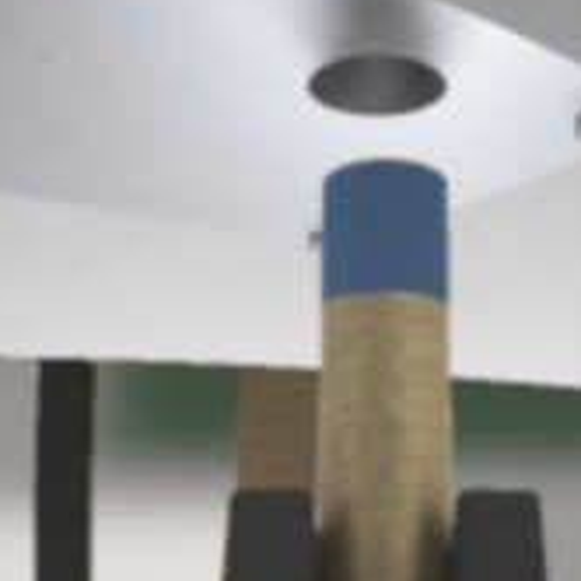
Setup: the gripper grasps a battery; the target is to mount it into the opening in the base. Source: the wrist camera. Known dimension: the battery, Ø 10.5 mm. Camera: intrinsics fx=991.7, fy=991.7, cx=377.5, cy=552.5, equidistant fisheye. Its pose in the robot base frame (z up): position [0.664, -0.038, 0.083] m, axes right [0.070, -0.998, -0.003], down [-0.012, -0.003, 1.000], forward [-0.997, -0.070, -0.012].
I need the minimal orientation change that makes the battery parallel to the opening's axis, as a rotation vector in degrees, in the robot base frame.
[0, 0, 0]

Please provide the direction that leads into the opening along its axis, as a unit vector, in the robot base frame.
[0.00, 0.00, -1.00]

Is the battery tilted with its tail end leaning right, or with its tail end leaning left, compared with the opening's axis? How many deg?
0°

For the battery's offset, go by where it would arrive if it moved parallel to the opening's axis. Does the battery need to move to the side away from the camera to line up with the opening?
No

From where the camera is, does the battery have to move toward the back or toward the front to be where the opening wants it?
front

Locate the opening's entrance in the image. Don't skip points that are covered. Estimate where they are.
[377, 87]

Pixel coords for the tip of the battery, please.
[385, 179]

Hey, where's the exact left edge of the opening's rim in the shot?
[306, 88]

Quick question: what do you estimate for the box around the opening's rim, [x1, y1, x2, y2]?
[306, 54, 447, 117]

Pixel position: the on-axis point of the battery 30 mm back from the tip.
[384, 538]

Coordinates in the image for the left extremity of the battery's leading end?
[324, 179]

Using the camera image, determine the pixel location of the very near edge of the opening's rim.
[377, 54]

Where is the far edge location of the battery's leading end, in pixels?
[384, 200]

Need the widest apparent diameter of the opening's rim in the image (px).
141 px

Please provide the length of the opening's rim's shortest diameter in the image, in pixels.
63 px

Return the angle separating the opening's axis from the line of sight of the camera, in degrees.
62°

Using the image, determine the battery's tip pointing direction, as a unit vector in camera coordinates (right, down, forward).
[0.00, -1.00, 0.01]

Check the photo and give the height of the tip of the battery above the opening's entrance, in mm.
8.0 mm

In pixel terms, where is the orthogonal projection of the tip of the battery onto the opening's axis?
[376, 172]

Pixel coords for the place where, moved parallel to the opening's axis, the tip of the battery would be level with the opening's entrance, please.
[385, 96]
